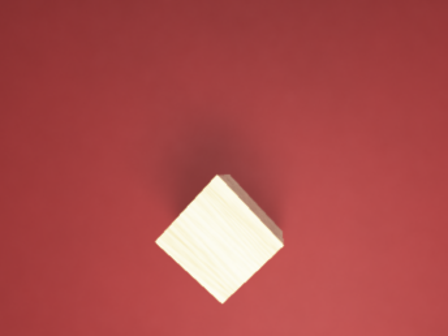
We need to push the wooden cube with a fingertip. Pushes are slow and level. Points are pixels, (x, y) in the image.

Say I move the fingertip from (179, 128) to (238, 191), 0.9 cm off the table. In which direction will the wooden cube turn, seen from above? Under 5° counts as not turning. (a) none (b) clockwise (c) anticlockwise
b
